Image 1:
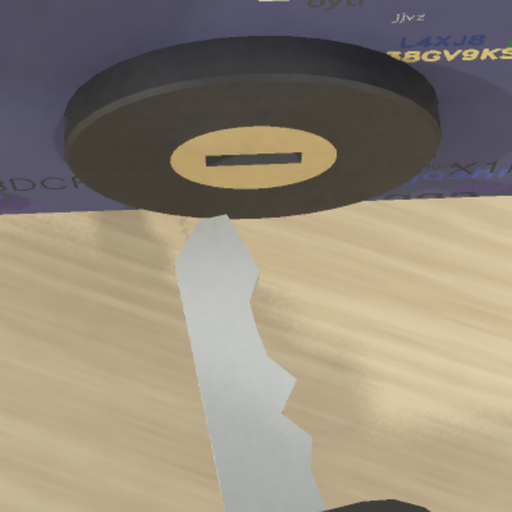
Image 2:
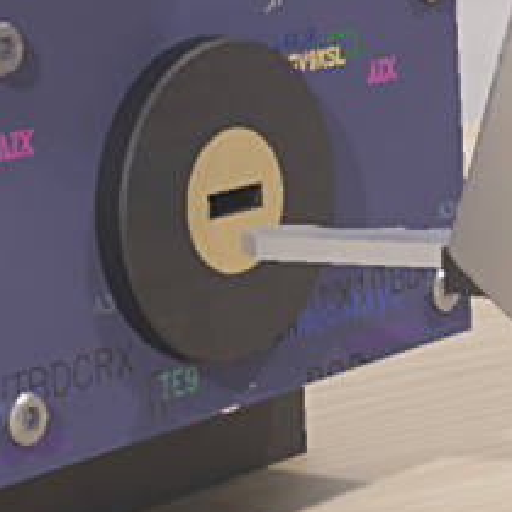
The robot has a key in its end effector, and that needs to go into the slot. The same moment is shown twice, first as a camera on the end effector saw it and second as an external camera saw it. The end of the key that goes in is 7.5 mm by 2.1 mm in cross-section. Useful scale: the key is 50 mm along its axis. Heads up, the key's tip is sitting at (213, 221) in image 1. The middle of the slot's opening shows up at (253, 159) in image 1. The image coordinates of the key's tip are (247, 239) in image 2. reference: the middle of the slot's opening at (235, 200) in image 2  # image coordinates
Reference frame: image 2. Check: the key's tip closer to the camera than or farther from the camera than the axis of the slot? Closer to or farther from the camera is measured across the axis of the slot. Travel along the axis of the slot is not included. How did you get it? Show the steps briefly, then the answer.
Image 2: tip at (247, 239), slot at (235, 200)
Image 1: tip at (213, 221), slot at (253, 159)
Let g be the gap along the axis, d the offset away from image 2's camera, and s the offset downward in image 2
s ≈ 3.4 mm
In image 2 it looks 1.4 mm out along the axis: 0.76 g + 0.65 d - 0.01 s = 1.4
In image 1 it looks -3.5 mm across the axis (right is positive): 0.97 d - 0.24 s = -3.5
Solving: g = 4.3 mm, d = -2.8 mm
Answer: closer
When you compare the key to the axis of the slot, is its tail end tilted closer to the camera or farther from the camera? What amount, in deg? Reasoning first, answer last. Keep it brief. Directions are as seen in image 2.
Tip at (247, 239)
10 mm back along its center line: (344, 243)
If it were straight, that would be at (332, 246)
The difference has a component of 12.7 px farther from the camera
At about 6.97 px/mm, that's 12.7 / 6.97 = 1.8 mm
Its tail end leans asin(1.8 / 10) = 10° that way, so its tip points closer to the camera
Answer: 10° farther
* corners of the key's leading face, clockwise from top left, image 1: (199, 220), (226, 214), (226, 222), (199, 228)
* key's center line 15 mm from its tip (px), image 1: (254, 407)
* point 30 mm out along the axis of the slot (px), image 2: (497, 221)
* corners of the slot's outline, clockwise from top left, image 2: (206, 194), (262, 181), (263, 207), (208, 220)
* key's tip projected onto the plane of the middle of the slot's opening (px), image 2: (212, 236)
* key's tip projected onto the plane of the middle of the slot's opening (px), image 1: (211, 172)
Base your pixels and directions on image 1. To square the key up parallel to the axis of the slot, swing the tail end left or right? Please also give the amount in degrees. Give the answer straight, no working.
11° left
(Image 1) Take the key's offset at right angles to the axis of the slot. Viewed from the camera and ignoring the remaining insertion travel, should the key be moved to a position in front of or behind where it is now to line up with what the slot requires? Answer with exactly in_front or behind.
in_front
